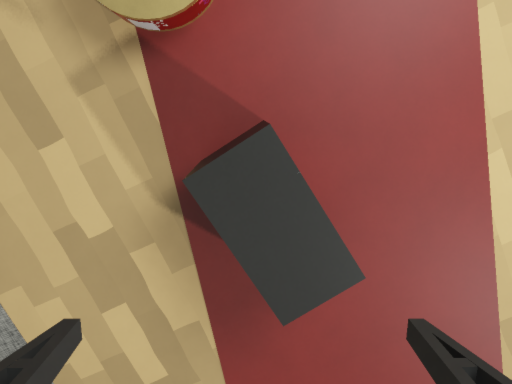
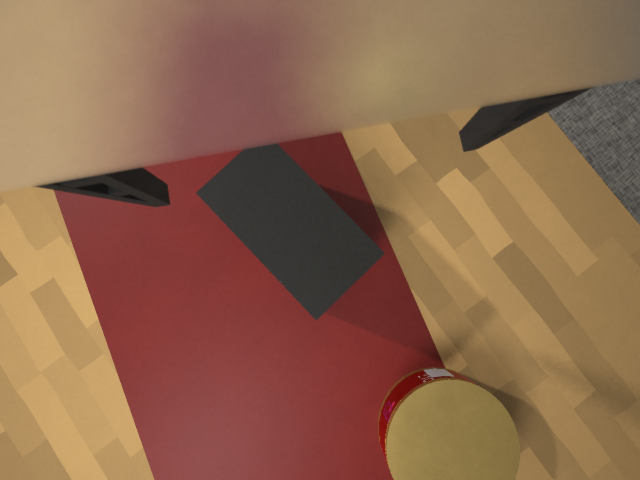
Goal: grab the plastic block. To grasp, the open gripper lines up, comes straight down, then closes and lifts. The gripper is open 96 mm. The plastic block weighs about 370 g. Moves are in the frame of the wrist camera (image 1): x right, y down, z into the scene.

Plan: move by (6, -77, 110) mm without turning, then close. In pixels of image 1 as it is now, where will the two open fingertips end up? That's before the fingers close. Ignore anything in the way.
(179, 128) and (342, 130)

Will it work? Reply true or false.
false

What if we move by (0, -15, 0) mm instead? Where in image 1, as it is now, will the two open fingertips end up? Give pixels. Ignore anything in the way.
(81, 277) and (407, 278)

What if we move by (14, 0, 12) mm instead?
(141, 315) and (433, 315)

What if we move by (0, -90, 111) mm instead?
(169, 107) and (331, 109)

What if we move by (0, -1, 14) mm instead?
(102, 310) and (390, 310)

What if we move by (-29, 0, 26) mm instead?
(35, 301) and (300, 302)

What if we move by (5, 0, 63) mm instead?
(156, 278) and (363, 279)
